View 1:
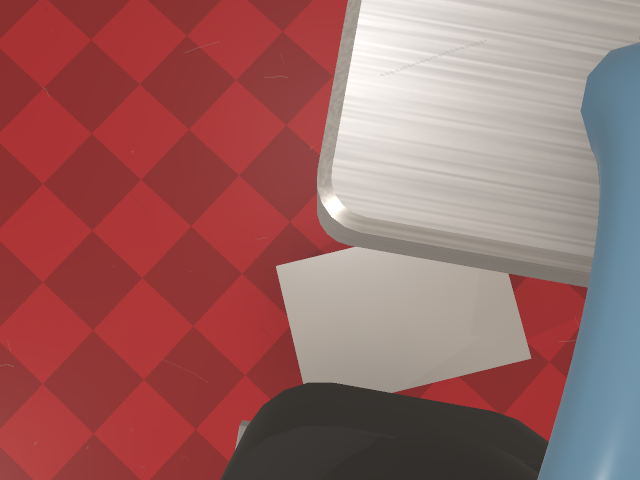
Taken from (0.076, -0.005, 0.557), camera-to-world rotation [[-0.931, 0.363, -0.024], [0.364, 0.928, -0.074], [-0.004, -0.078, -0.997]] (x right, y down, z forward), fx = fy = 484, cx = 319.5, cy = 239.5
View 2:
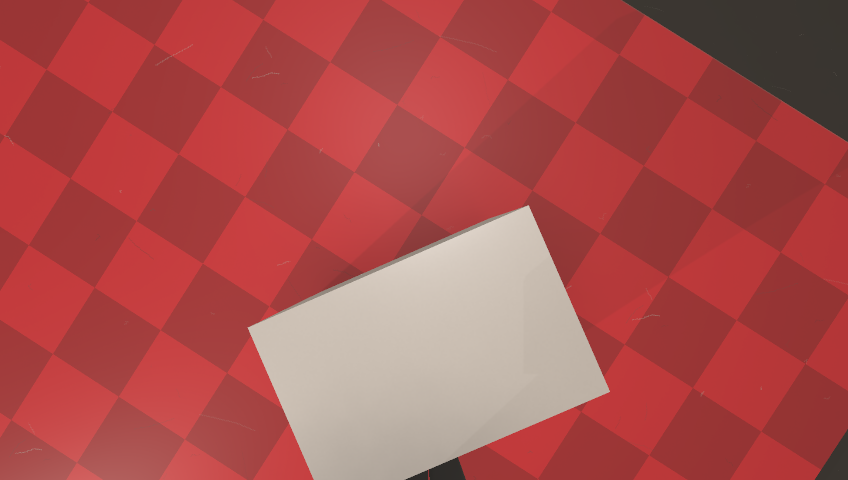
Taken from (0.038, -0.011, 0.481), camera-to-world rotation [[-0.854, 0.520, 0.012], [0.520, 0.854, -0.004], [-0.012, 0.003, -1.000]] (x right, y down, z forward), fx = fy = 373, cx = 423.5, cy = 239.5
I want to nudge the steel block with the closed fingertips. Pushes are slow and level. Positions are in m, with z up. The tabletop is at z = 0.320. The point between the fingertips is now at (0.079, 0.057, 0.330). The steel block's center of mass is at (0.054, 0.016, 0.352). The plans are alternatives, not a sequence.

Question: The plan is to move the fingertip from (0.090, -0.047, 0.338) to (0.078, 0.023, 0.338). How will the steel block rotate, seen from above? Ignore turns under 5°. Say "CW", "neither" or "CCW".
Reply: CCW

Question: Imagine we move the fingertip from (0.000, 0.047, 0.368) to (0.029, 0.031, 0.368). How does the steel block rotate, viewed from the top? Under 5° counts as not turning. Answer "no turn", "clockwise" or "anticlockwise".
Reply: no turn

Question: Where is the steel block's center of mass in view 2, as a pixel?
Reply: (428, 329)

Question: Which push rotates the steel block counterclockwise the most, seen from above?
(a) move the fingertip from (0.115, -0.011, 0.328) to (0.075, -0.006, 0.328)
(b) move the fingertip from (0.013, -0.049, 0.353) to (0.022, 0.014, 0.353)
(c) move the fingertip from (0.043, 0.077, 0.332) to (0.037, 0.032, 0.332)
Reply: (c)

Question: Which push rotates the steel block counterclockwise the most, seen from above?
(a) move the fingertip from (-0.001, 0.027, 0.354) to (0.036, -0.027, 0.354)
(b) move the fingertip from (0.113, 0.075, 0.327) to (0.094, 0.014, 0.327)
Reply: (a)
